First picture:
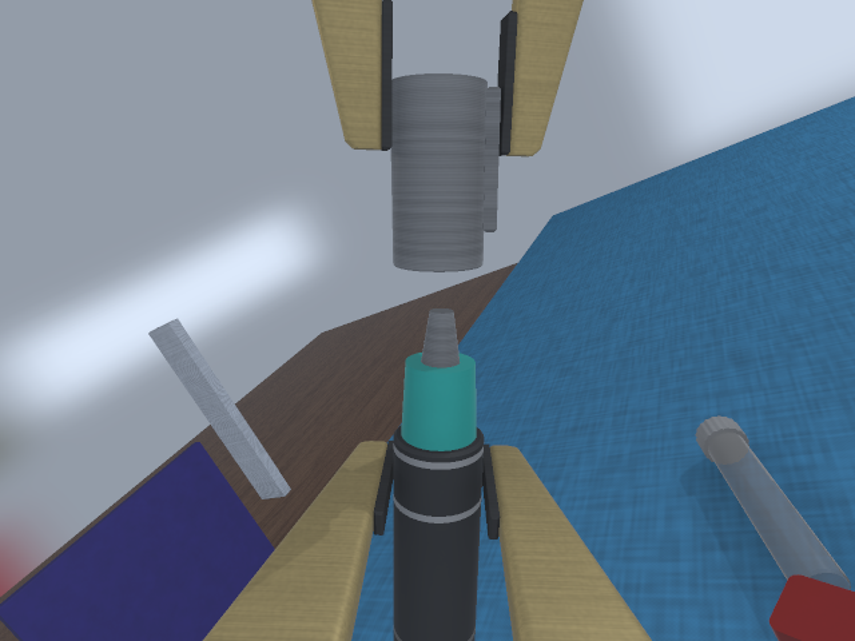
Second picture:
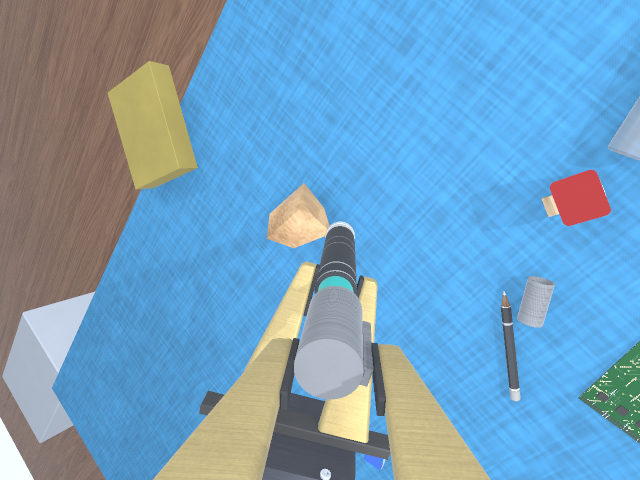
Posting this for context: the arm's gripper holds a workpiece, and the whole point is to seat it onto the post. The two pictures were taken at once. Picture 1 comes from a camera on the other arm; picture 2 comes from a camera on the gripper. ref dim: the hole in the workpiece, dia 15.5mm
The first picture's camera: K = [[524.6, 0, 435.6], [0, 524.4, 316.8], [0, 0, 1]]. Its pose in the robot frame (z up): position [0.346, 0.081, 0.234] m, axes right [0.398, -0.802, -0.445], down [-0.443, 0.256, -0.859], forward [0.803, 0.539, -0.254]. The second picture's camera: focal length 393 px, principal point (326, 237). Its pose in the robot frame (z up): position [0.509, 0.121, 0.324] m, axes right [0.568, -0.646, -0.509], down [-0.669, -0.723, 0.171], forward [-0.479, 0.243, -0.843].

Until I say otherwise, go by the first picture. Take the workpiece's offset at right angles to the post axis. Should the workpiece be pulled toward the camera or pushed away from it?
pulled
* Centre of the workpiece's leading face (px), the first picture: (438, 264)
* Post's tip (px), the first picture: (441, 310)
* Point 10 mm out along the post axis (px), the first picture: (442, 256)
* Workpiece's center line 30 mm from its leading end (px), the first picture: (438, 100)
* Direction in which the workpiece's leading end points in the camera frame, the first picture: [0.00, 0.97, 0.25]
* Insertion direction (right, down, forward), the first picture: [-0.02, 0.97, 0.24]
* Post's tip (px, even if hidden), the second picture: (333, 320)
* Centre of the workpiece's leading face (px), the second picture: (335, 309)
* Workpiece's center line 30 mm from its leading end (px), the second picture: (329, 363)
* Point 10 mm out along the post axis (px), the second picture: (332, 334)
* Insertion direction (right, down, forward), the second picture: [0.06, -0.27, 0.96]
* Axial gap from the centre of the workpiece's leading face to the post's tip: 7.4 mm
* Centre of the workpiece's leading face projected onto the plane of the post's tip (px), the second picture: (336, 300)
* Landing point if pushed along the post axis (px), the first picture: (437, 301)
